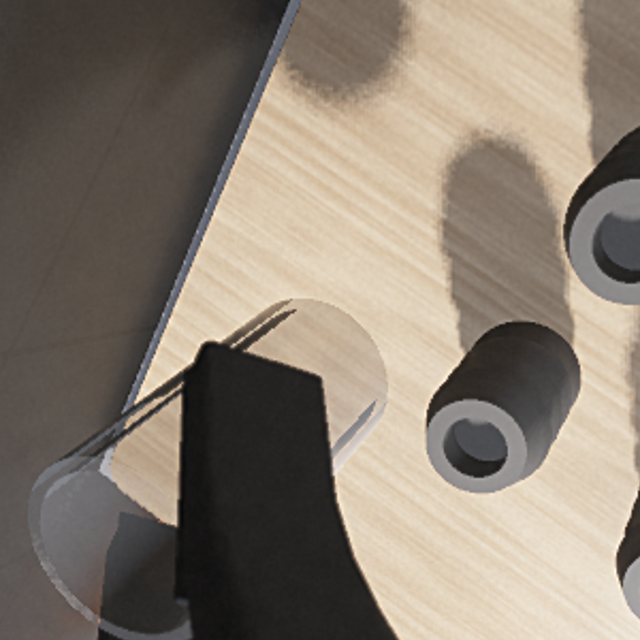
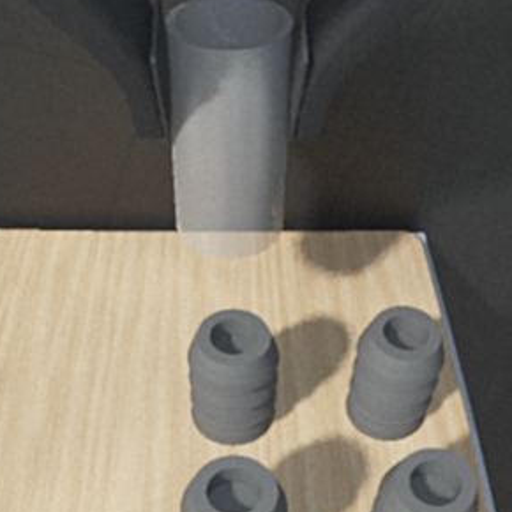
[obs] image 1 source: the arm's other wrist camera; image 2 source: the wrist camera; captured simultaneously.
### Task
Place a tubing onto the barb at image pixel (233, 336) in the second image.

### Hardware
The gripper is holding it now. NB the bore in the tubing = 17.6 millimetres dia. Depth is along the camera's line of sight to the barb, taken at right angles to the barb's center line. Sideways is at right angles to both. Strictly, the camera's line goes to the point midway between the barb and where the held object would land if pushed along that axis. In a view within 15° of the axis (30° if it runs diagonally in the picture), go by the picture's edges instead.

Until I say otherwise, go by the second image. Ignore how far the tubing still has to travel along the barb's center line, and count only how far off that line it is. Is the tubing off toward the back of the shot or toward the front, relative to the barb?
Toward the back

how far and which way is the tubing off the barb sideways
0.6 mm left

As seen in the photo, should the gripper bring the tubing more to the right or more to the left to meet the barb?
It should bring it more to the right.
